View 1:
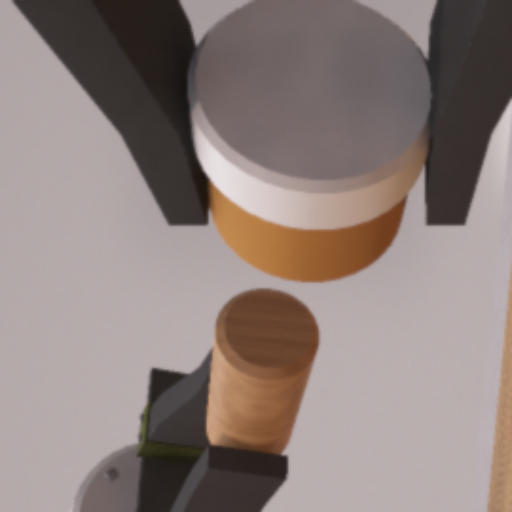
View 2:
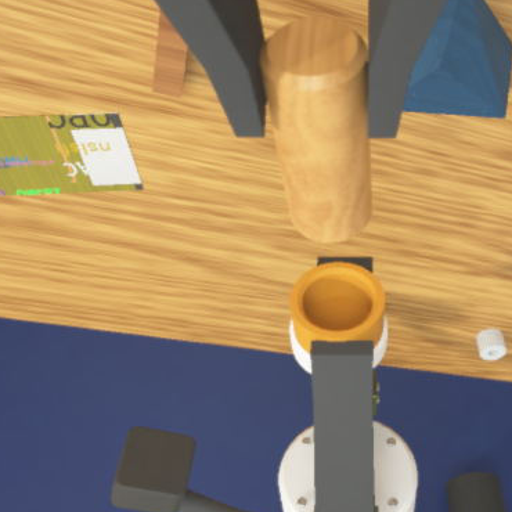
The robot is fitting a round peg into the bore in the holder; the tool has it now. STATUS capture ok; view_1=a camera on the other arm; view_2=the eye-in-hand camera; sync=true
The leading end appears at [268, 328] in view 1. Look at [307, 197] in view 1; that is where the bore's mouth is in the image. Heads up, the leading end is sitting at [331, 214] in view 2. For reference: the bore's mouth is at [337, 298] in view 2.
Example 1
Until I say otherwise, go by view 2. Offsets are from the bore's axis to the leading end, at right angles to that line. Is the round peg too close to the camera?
Yes.
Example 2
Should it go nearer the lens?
No
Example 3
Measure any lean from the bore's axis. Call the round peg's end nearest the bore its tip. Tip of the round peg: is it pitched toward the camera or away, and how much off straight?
Away, 5°
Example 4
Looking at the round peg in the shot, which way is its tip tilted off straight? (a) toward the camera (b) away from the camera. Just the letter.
b
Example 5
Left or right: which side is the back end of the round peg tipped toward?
Left
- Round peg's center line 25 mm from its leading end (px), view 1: [259, 378]
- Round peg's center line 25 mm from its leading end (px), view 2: [324, 152]
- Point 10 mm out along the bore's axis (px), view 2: [336, 280]
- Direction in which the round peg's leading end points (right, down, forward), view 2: [0.03, 0.52, 0.85]
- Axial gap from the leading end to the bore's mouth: 49.3 mm
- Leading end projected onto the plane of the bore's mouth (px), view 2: [336, 313]
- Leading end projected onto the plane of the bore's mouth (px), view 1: [269, 195]
